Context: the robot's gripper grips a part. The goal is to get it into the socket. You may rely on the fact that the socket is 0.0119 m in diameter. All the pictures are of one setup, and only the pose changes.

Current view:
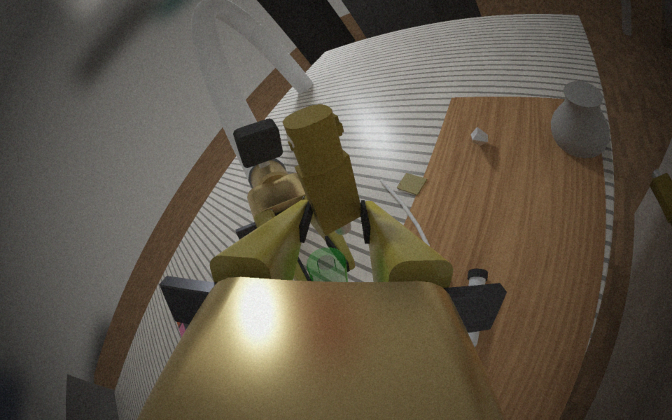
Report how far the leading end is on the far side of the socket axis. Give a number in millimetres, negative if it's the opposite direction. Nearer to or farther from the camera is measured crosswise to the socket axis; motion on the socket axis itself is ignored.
13
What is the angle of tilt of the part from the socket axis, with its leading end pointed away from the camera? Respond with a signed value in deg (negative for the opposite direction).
2
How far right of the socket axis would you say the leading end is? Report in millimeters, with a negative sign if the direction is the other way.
14
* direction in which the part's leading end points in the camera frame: [0.21, 0.68, 0.70]
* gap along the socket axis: 15 mm

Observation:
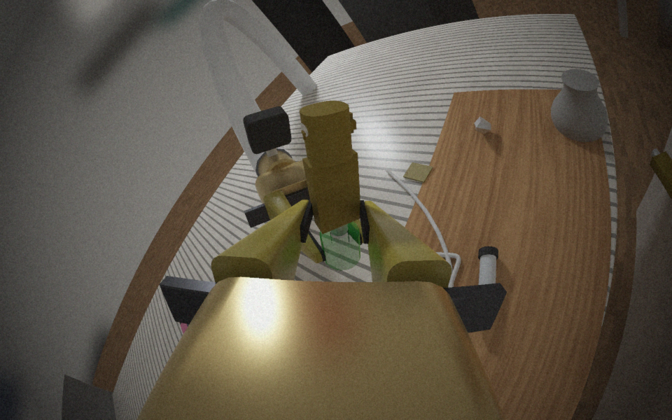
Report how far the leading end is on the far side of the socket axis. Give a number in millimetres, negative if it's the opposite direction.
0
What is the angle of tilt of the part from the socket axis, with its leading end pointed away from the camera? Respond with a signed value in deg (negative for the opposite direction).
0
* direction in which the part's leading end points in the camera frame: [0.09, 0.76, 0.65]
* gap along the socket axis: 1 mm

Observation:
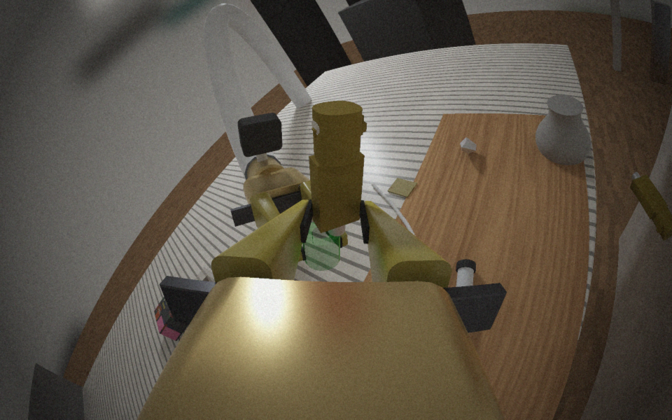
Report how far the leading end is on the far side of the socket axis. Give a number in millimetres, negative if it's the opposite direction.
-4
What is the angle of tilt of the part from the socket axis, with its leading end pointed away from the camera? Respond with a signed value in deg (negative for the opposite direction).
4
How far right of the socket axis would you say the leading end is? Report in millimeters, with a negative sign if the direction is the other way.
10
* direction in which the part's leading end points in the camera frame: [-0.01, 0.76, 0.65]
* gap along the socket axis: 5 mm

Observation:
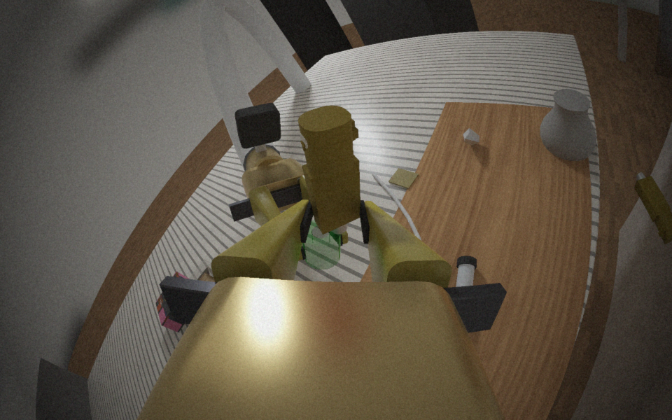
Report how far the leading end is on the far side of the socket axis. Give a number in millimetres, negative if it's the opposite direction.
0
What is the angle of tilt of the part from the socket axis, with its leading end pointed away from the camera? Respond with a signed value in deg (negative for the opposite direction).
9
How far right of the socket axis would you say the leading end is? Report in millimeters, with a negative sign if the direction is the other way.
12
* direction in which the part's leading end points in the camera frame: [0.08, 0.64, 0.76]
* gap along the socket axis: 3 mm

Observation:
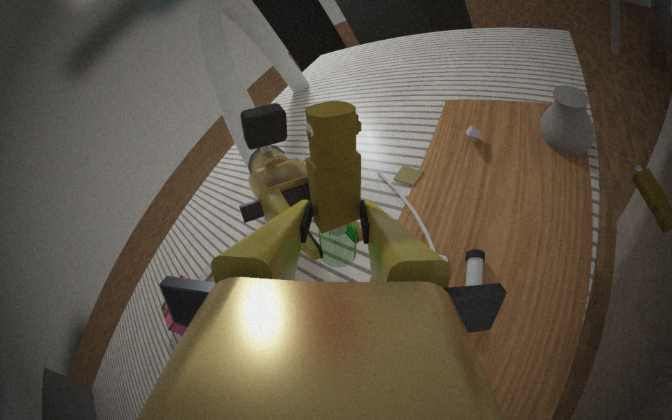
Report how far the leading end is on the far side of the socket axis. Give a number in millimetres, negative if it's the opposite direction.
-4
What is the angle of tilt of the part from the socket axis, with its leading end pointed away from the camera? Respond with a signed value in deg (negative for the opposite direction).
1
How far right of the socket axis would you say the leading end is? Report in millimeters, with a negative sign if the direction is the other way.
0
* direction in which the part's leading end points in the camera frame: [0.04, 0.75, 0.66]
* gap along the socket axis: 4 mm

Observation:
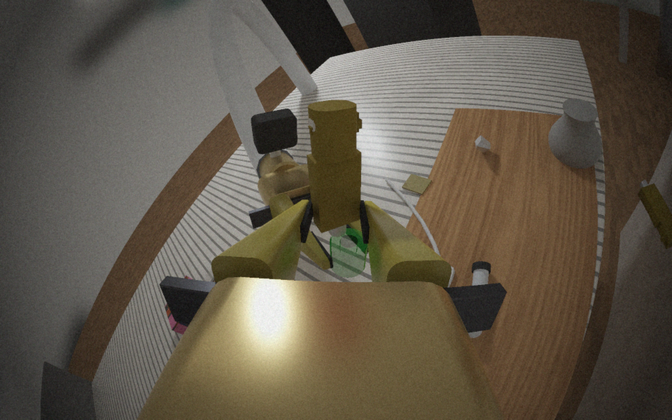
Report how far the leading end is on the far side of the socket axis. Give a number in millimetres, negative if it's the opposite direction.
-1
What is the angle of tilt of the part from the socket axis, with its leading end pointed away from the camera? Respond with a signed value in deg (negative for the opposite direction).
-3
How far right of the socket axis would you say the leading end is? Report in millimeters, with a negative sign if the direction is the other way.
-8
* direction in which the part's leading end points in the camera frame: [0.03, 0.80, 0.60]
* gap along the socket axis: 11 mm
